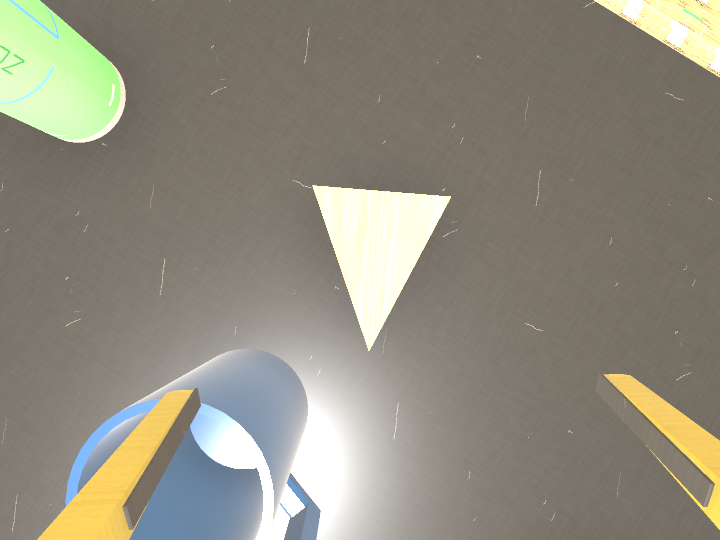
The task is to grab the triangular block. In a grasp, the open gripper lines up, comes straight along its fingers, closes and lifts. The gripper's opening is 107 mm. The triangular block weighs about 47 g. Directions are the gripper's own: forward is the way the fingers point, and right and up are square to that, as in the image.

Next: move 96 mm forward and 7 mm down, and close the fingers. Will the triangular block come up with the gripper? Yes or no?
No
